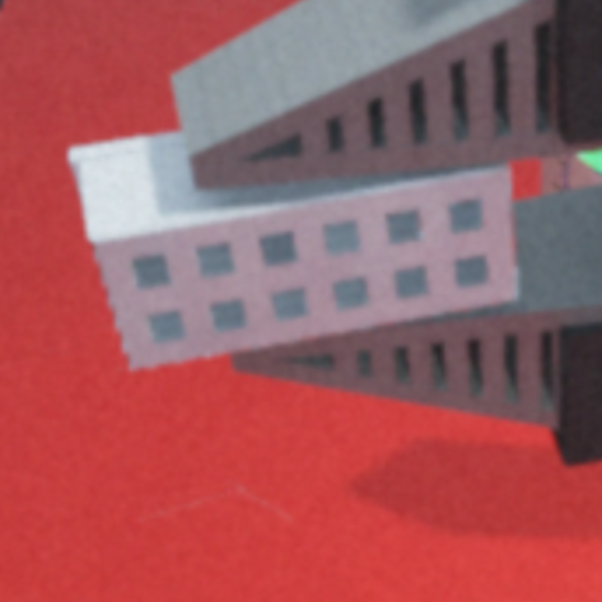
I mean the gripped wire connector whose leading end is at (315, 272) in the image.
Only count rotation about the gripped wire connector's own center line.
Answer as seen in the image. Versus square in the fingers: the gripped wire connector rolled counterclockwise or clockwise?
Counterclockwise
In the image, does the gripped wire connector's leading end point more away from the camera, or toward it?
Toward
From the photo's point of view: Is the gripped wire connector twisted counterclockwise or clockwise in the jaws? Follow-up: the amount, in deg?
2° counterclockwise
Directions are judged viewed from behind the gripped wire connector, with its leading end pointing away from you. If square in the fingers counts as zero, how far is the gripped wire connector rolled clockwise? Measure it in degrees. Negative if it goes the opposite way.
2
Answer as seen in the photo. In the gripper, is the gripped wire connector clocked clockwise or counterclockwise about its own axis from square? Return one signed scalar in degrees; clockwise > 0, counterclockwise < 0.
-2
